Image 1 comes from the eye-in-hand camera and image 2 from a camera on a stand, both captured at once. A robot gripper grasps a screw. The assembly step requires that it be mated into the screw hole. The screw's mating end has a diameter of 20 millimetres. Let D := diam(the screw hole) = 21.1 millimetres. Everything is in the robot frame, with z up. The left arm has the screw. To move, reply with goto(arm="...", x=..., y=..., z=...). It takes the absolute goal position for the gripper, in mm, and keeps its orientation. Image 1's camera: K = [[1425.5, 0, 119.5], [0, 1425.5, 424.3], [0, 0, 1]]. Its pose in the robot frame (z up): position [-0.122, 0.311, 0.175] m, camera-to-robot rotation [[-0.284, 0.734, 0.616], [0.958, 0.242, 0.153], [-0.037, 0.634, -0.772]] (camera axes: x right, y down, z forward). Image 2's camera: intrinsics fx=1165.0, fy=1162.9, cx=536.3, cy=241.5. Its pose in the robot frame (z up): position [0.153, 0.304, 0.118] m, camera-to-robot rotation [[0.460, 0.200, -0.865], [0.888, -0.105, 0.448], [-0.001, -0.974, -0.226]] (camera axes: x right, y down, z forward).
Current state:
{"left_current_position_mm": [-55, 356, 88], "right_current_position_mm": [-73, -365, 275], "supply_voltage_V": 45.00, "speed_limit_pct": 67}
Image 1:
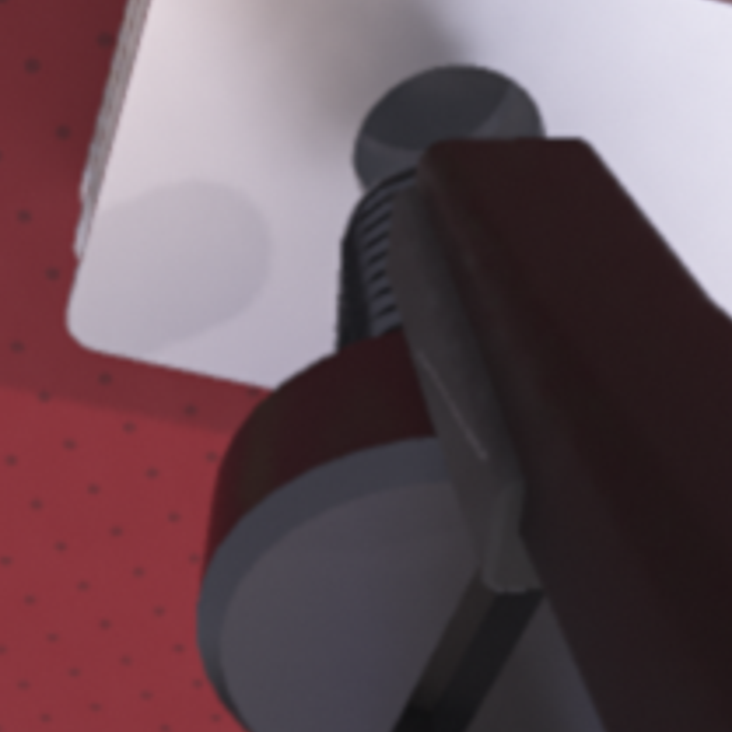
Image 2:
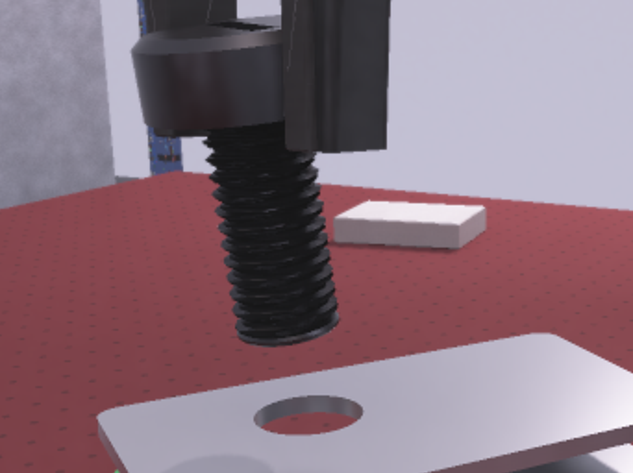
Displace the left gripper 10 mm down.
goto(arm="left", x=-55, y=356, z=78)
